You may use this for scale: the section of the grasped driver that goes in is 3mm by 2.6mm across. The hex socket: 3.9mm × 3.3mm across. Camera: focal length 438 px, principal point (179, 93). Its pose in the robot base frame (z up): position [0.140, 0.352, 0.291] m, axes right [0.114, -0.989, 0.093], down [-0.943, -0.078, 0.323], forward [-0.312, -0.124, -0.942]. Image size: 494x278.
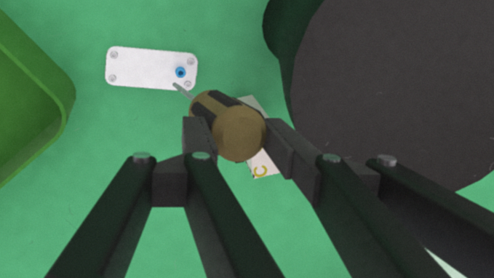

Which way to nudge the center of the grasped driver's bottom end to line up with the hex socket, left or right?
right
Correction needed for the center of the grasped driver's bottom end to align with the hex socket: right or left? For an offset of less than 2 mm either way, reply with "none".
right
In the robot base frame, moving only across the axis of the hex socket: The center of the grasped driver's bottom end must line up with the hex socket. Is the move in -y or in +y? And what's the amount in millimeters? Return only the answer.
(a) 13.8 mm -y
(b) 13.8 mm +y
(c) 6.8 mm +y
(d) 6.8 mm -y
d
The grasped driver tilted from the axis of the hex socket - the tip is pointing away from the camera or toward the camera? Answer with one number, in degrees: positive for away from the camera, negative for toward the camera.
8
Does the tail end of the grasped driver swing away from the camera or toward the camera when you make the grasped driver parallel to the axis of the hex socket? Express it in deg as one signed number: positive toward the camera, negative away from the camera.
-8
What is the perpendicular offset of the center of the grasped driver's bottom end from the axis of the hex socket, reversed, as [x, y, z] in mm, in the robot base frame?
[-1.0, -6.8, 0.0]
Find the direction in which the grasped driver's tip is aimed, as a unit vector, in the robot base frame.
[-0.18, 0.08, -0.98]
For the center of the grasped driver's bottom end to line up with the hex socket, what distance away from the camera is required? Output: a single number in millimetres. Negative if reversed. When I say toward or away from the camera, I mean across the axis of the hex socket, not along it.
3.5
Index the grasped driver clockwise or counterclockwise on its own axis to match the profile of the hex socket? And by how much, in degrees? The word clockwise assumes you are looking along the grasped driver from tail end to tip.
Unclear from this view: somewhere between 26° clockwise and 29° counterclockwise. A closer look or another angle would help.
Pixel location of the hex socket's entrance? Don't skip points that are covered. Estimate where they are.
(180, 73)
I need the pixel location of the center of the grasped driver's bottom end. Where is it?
(174, 84)
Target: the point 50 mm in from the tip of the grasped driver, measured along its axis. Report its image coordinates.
(192, 98)
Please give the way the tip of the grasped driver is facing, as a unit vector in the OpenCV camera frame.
[-0.19, -0.16, 0.97]
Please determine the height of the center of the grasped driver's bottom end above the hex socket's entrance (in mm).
29.6 mm
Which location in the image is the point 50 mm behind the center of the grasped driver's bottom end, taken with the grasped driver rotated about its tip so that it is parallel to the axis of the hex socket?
(182, 114)
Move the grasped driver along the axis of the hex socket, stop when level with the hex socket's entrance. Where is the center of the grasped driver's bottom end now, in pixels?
(171, 71)
